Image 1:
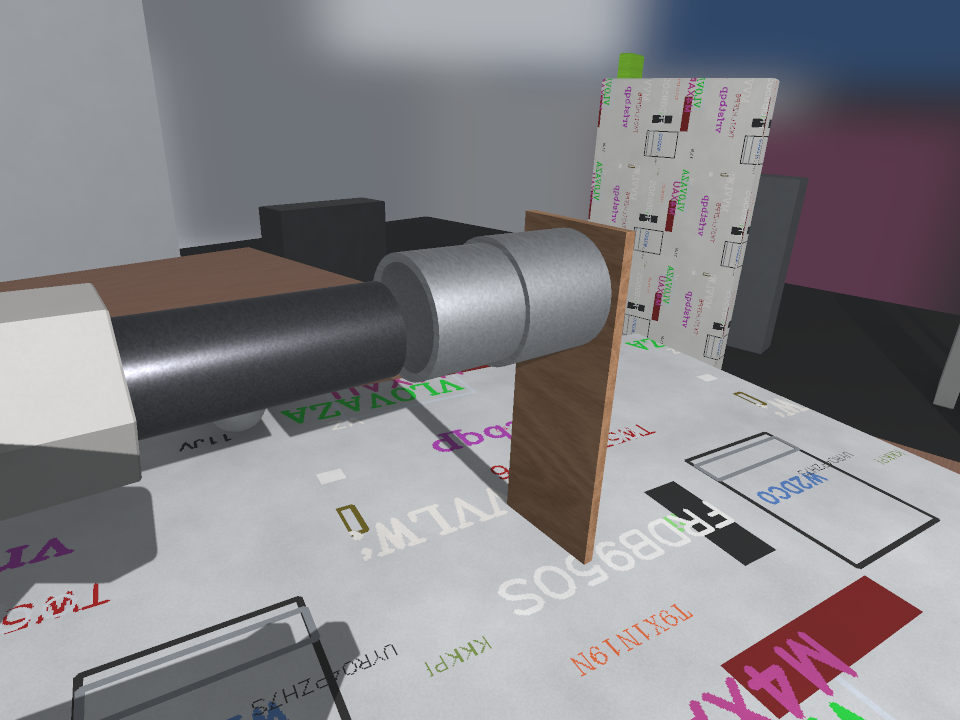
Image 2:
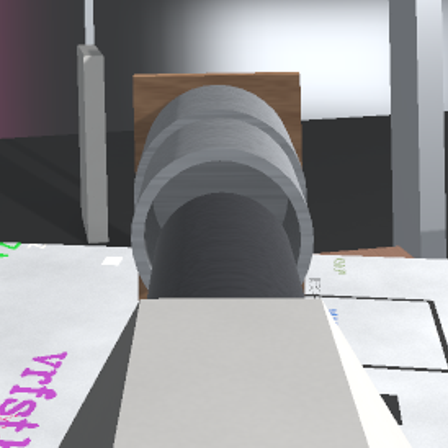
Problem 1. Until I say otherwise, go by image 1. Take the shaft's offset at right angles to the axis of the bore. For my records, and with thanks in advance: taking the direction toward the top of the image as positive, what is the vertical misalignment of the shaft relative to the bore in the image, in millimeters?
-1.9 mm

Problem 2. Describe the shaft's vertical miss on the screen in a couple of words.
Too far down

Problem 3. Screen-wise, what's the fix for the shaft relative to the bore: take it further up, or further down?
Take it further up on the screen.

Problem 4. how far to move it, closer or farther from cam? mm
closer, 0.7 mm

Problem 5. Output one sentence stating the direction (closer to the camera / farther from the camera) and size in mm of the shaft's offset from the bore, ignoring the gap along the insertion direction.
The shaft is 0.7 mm farther from the camera.
